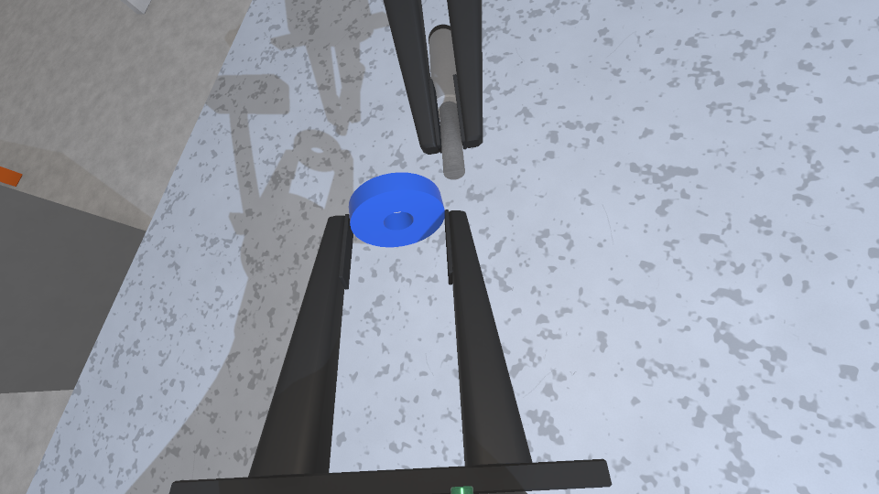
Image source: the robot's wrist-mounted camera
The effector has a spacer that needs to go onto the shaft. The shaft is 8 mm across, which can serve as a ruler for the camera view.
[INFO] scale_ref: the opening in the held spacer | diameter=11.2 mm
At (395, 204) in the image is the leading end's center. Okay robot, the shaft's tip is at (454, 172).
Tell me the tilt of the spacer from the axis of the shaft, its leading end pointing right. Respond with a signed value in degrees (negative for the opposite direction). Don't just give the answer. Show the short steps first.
Leading end at (395, 204)
10 mm back along its center line: (399, 225)
If it were straight, that would be at (395, 225)
The difference has a component of 4.1 px right
At about 2.74 px/mm, that's 4.1 / 2.74 = 1.5 mm
Its back end leans asin(1.5 / 10) = 9° that way, so its leading end points left
Final answer: -9
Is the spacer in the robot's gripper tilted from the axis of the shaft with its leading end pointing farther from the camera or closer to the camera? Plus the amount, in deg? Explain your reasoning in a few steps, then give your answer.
If it were straight, the spacer would be seen about 51° from end-on
It's seen about 52° from end-on
Its back end leans 52 - 51 = 1° farther from the camera, so its leading end points closer to the camera
Final answer: closer, 1°
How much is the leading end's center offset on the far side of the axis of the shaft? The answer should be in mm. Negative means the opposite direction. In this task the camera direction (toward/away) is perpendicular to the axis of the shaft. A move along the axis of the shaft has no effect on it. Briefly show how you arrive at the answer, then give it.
Leading end at (395, 204), shaft at (454, 172)
Gap along the axis ≈ 5.3 mm
Pushed straight on, it lands at (395, 193)
Its miss has a component of 19.5 px farther from the camera
Scale that way ≈ 1.79 px/mm
Offset = 19.5 / 1.79 = 10.9 mm
Final answer: 10.9
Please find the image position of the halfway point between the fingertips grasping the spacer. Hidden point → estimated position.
(398, 219)
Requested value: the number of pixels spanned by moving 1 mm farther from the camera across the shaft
1.9
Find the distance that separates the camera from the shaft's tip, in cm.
14.6 cm
